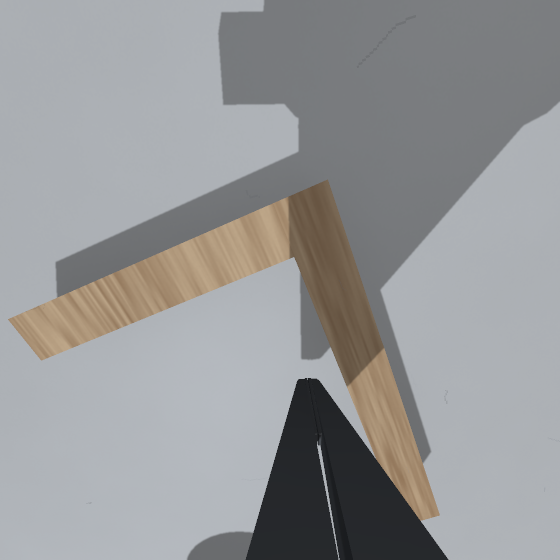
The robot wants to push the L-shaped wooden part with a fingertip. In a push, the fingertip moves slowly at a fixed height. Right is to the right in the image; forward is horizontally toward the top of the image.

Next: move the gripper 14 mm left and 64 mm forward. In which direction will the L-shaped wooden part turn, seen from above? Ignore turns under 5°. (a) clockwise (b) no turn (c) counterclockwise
b

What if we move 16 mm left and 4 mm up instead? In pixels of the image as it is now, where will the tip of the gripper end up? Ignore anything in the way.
[262, 391]

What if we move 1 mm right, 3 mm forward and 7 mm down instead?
[307, 364]
